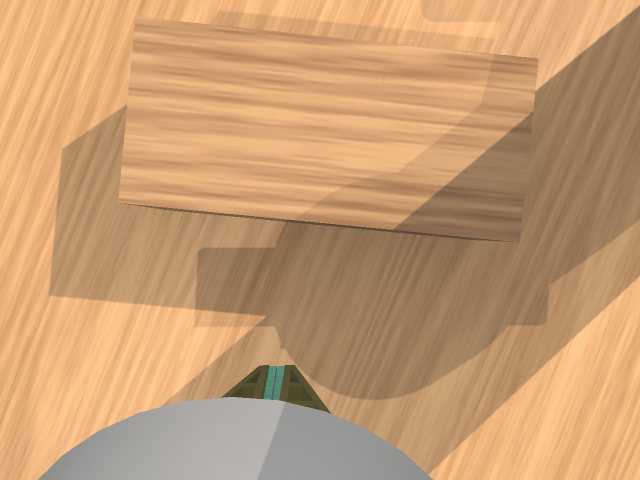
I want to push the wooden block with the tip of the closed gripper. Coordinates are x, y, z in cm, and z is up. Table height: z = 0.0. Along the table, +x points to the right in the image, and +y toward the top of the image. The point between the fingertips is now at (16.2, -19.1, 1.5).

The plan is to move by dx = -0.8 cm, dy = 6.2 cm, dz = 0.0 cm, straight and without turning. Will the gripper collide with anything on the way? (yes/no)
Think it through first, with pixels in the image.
Path of the gripper's tip: (277, 373) to (249, 150)
Height above the table: 1.5 cm to 1.5 cm
After 4.2 cm, a finger hits the wooden block at (276, 218).
Answer: yes

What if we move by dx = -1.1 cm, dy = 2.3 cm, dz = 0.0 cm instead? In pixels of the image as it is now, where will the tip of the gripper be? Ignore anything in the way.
(236, 290)
